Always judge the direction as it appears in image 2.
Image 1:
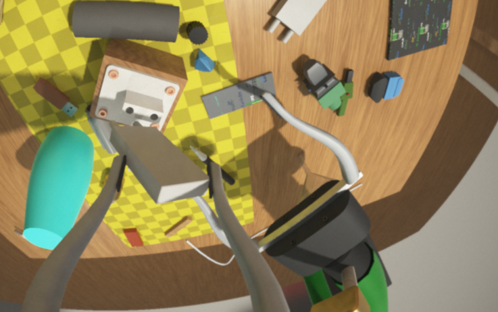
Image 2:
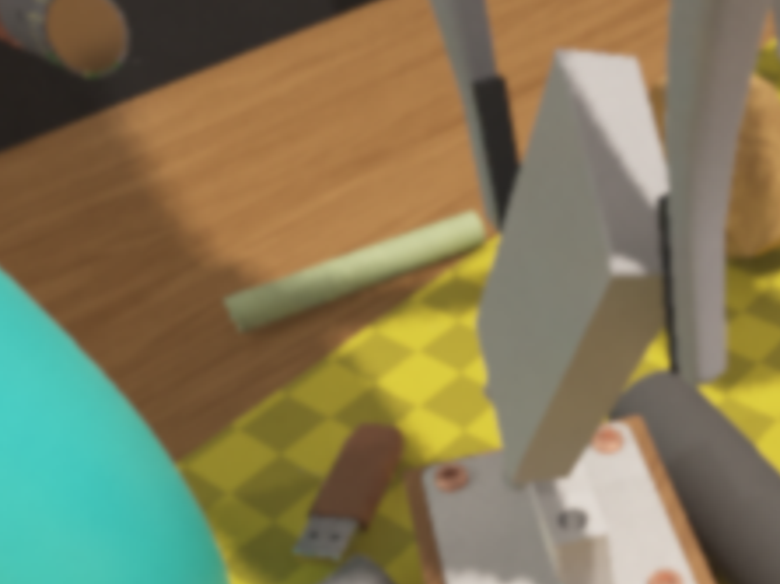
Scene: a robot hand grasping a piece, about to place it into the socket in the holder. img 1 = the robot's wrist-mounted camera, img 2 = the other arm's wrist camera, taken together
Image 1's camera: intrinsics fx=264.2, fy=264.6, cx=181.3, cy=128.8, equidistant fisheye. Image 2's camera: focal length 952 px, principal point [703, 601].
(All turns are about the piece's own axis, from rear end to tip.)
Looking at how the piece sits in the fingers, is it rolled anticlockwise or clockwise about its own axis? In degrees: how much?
14° clockwise

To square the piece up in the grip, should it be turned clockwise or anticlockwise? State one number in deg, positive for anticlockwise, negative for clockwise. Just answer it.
+14
